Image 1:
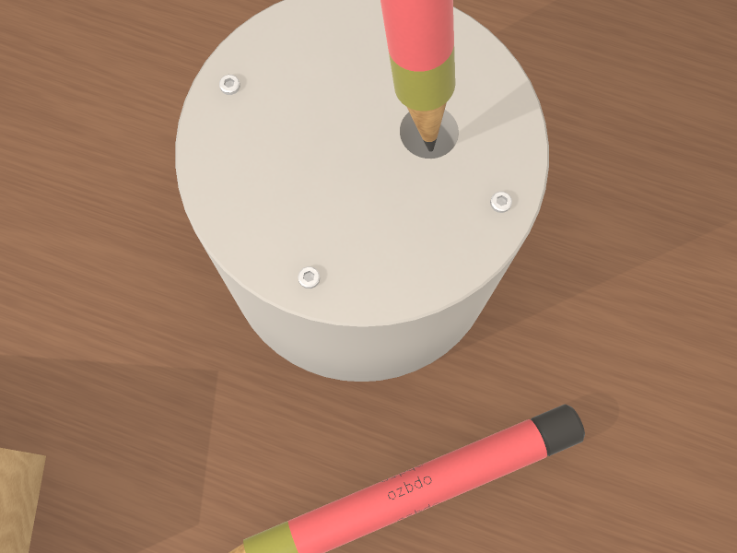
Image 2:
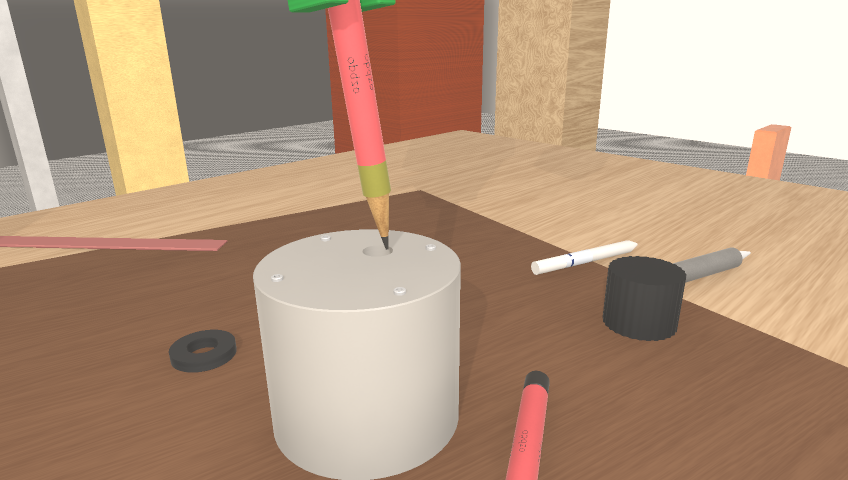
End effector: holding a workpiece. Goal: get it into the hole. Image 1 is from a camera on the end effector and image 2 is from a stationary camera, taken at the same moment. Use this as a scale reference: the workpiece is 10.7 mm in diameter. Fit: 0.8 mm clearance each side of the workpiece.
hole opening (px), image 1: (429, 131)
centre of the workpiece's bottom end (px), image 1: (430, 149)
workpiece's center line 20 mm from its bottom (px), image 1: (425, 96)
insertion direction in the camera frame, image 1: [-0.01, 0.28, 0.96]
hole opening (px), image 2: (377, 250)
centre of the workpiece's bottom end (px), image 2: (387, 249)
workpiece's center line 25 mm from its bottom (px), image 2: (376, 189)
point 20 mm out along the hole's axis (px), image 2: (375, 202)
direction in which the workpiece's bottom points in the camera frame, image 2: [0.12, 0.89, 0.43]
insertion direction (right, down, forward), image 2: [0.01, 0.93, 0.37]
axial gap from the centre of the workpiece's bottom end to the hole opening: 1.8 mm
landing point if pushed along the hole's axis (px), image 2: (387, 253)
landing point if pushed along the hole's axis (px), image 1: (430, 153)
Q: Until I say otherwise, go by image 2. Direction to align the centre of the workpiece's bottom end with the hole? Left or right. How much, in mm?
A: left, 3.7 mm
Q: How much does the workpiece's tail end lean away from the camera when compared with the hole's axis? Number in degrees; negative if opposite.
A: -4
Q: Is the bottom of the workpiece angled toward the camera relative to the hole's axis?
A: no
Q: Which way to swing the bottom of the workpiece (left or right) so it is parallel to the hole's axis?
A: left
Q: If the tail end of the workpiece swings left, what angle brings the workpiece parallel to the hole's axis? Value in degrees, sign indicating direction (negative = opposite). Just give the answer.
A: -7
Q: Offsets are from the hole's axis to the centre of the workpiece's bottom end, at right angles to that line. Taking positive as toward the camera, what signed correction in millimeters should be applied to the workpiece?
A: -3.2 mm
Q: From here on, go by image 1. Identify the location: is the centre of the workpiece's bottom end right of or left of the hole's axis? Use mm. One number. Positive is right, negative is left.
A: 1.0
